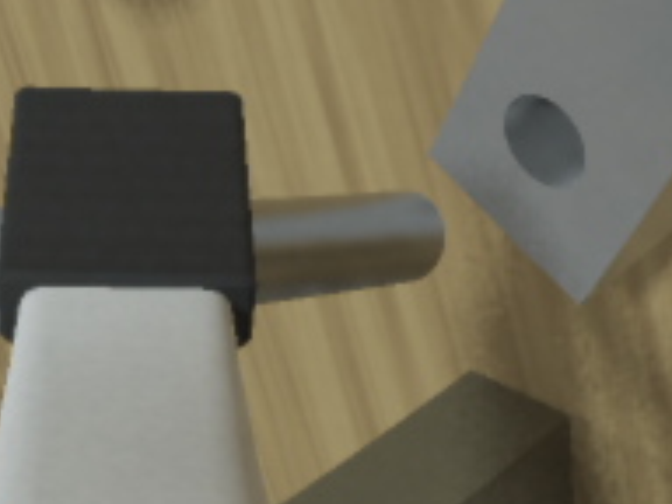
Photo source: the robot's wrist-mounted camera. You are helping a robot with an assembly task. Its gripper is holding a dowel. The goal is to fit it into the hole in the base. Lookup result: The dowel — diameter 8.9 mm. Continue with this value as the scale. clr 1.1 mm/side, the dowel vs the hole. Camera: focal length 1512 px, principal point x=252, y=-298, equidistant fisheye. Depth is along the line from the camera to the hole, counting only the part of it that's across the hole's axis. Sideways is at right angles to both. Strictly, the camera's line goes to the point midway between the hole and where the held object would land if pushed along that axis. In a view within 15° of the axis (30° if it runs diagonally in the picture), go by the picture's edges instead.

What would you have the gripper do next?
Swing the dowel's tail end 14.1 degrees toward the bottom of the picture and 26.5 degrees away from the viewer, pivoting on its leading end. Move the dowel 2 mm away from the viewer. Then push it straight in.
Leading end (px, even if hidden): x=408, y=235
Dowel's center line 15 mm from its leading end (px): x=316, y=245
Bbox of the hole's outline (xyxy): [503, 94, 585, 188]
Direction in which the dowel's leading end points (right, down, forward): [0.62, 0.22, 0.75]
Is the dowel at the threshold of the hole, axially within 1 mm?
No
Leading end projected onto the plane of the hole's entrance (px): x=553, y=138
